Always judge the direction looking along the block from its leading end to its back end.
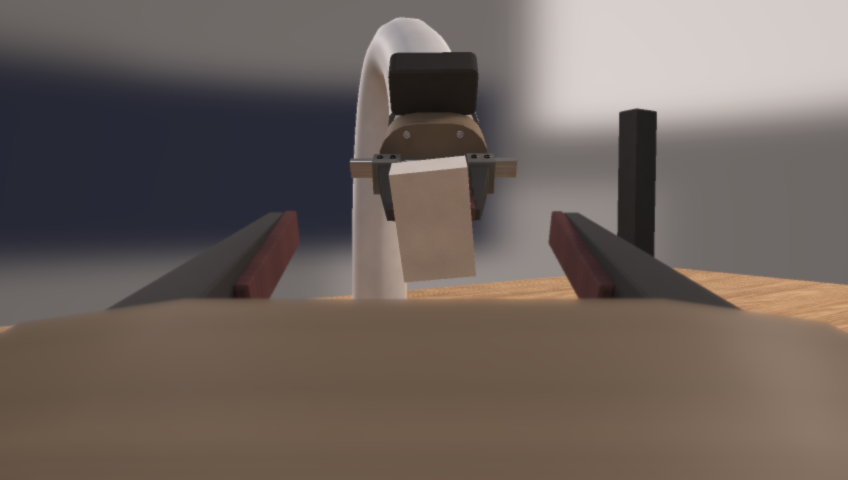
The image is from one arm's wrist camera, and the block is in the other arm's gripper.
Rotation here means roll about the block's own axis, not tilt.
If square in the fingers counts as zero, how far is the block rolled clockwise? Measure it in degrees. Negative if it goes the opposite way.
-6
